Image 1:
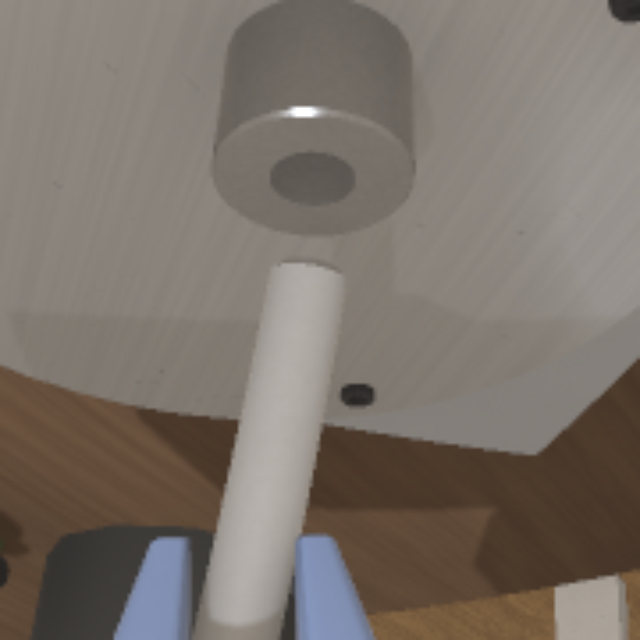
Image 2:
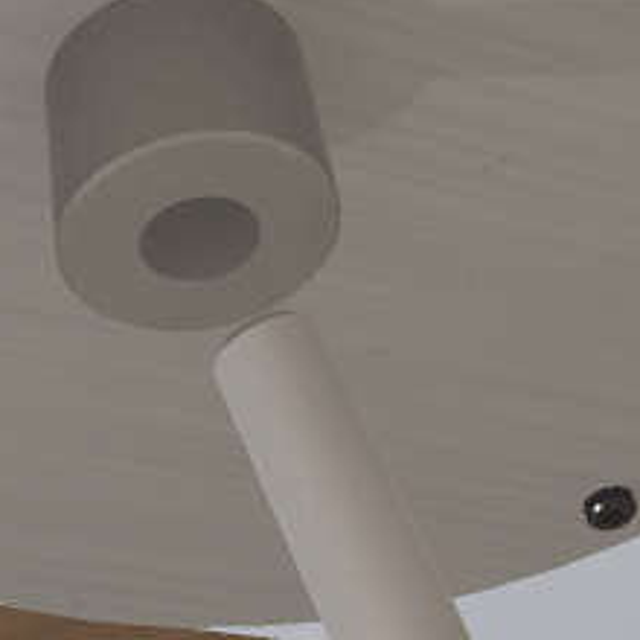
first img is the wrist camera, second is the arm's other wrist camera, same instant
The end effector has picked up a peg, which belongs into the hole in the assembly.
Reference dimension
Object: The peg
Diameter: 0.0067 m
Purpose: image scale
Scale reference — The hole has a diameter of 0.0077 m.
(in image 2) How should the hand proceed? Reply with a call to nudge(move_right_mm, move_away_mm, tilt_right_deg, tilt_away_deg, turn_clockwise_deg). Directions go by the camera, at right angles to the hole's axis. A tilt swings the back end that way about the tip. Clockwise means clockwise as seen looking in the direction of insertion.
nudge(-2.6, -0.5, -14, -11, 0)
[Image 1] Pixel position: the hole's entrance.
(312, 179)
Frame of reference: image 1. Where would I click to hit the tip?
(310, 266)
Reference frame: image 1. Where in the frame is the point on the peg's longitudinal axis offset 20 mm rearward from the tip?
(266, 494)
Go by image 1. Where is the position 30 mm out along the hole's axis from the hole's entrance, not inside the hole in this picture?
(290, 493)
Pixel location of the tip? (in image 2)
(260, 335)
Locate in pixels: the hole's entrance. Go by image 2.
(200, 239)
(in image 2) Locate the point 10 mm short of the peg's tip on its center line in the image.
(330, 489)
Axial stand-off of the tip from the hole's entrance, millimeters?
7.6 mm
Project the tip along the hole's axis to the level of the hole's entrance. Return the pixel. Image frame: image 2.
(242, 237)
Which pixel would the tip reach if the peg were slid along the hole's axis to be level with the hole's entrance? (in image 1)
(314, 197)
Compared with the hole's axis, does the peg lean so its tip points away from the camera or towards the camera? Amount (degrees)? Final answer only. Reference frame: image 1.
16 degrees towards
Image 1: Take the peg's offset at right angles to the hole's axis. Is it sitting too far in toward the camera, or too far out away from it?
Too far out away from it
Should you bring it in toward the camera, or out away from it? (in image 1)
In toward the camera
